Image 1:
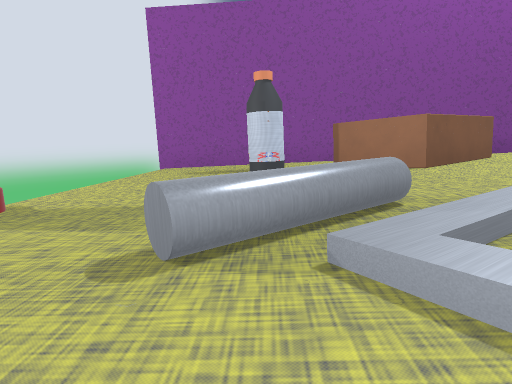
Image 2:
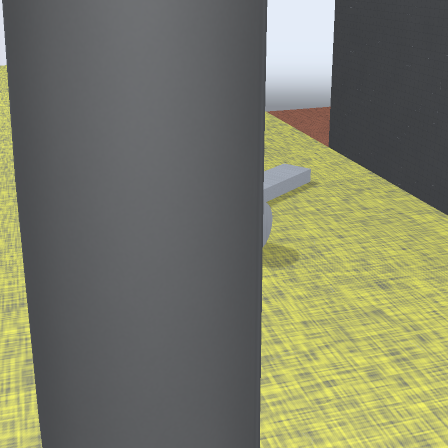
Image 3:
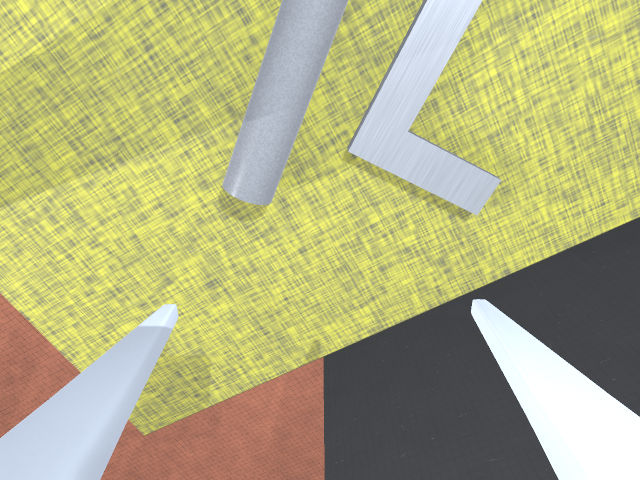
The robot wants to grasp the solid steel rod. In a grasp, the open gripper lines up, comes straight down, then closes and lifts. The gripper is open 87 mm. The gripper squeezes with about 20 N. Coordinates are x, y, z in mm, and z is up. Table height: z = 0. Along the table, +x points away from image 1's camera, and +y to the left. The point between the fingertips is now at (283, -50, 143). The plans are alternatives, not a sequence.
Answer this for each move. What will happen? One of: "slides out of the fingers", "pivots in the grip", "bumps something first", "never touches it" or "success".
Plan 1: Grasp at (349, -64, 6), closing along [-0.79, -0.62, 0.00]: success
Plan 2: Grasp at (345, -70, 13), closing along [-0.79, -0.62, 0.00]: success
